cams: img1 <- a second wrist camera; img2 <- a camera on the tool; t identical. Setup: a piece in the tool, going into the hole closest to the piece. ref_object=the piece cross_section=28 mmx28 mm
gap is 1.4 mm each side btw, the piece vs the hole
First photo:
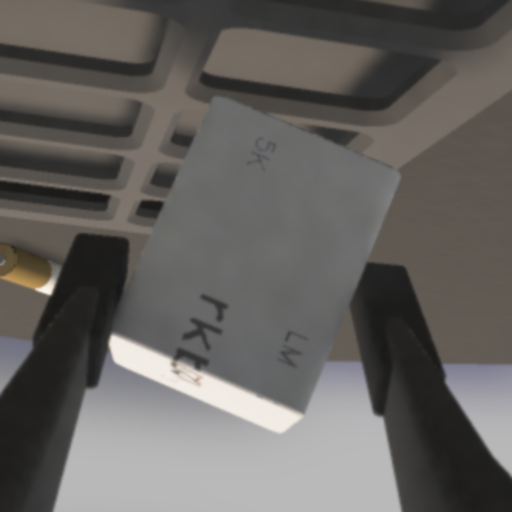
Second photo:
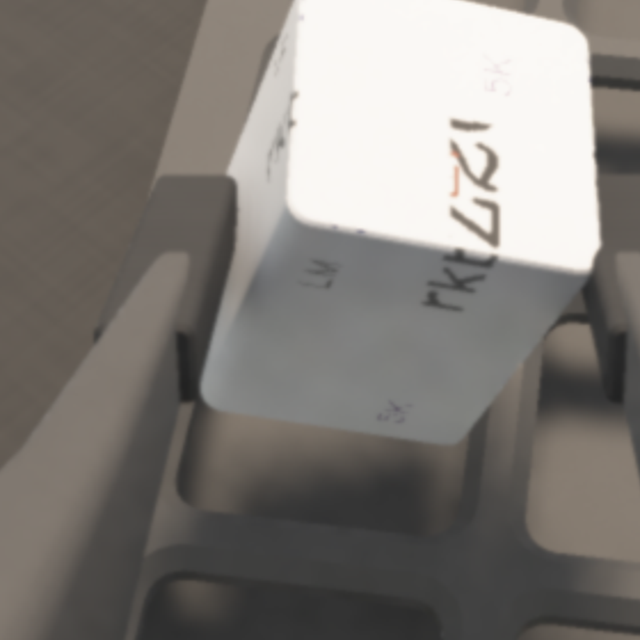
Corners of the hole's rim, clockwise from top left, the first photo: (227, 30), (450, 66), (381, 125), (194, 98)
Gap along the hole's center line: 12 mm
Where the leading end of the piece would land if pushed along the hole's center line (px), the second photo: (343, 370)
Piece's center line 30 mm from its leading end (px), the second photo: (427, 153)
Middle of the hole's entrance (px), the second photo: (333, 390)
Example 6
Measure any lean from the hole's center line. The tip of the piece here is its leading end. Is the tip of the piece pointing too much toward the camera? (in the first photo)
No
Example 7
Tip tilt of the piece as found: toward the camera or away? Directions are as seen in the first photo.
As found, the tip is tilted 6° away from the camera.
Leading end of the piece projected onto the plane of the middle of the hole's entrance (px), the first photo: (303, 88)
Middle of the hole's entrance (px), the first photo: (312, 83)
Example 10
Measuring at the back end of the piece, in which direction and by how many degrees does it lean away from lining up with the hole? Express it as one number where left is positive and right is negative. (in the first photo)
+17°
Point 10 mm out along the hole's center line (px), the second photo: (329, 339)
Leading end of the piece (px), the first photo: (297, 163)
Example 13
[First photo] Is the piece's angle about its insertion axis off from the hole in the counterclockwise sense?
Yes.
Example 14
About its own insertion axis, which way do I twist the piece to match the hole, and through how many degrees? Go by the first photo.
Clockwise, through 8 degrees.
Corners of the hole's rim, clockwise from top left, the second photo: (224, 264), (486, 292), (455, 531), (165, 496)
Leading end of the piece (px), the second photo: (339, 310)
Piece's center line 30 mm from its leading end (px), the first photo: (217, 348)
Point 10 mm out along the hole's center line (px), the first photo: (306, 149)
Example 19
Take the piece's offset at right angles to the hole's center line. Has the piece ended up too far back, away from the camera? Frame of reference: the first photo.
Yes
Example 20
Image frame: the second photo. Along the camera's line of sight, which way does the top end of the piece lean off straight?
Toward the camera
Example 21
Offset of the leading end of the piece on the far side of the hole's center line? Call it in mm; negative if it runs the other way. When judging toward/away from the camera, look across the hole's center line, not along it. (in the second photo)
+3
